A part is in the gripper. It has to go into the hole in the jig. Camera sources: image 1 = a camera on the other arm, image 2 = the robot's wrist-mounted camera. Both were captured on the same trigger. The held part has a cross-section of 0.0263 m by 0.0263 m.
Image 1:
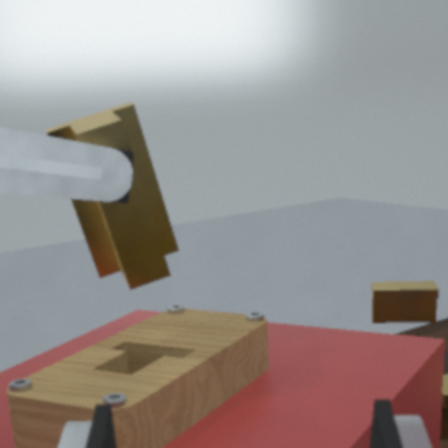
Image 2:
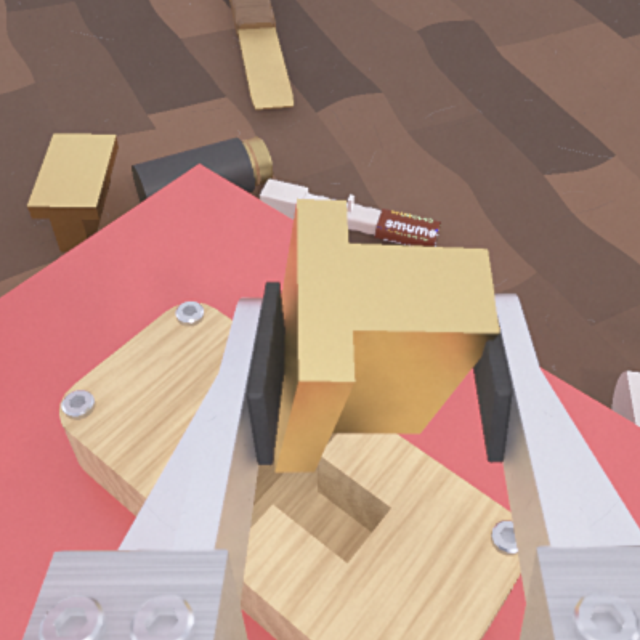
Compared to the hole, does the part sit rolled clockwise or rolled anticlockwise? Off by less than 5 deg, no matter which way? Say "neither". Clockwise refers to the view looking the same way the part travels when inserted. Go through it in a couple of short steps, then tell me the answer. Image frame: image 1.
Across its bottom, its midline runs from [102, 284] to [183, 256]
Matched to the hole, that would run from [108, 272] to [179, 267]
So it's rolled about 42° anticlockwise
=> anticlockwise
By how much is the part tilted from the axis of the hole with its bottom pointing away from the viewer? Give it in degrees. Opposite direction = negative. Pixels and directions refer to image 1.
7
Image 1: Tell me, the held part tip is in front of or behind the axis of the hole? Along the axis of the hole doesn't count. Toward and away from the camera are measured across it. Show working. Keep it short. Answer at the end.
Image 1: bottom at [143, 270], hole at [136, 358]
Image 2: bottom at [347, 399], hole at [315, 493]
Let g be the gap along the axis, d the offset away from image 1's camera, and s the offset to the right in image 1
s ≈ 4.3 mm
In image 1 it looks 26.5 mm out along the axis: 0.95 g + 0.31 d = 26.5
In image 2 it looks 5.3 mm across the axis (right is positive): -1.0 d + 0.06 s = 5.3
Solving: g = 29.5 mm, d = -5.0 mm
=> in front
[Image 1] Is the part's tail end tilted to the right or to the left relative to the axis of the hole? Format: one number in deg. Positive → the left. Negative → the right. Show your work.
Bottom at [143, 270]
30 mm back along its center line: [111, 175]
If it were straight, that would be at [135, 168]
The difference has a component of 24.0 px to the left
At about 3.47 px/mm, that's 24.0 / 3.47 = 6.9 mm
Its tail end leans asin(6.9 / 30) = 13° that way, so its bottom points to the right
=> 13
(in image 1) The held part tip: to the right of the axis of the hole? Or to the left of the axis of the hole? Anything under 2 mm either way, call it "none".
right
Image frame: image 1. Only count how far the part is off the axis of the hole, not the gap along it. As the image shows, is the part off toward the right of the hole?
Yes
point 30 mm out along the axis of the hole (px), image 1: [128, 266]
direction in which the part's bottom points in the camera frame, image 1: [0.26, 0.85, 0.47]
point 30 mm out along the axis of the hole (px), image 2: [318, 416]
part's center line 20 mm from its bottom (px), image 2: [365, 359]
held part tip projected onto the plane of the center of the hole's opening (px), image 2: [341, 476]
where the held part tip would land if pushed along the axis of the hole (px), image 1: [150, 361]
